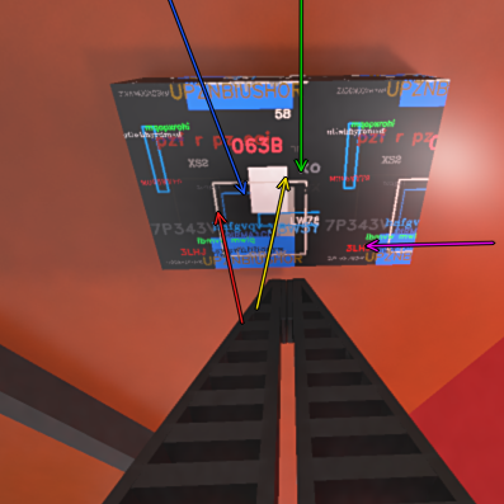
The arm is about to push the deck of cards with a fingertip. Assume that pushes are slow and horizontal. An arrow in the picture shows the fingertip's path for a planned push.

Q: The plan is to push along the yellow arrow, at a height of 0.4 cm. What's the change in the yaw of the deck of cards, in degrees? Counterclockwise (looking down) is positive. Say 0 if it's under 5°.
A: 0
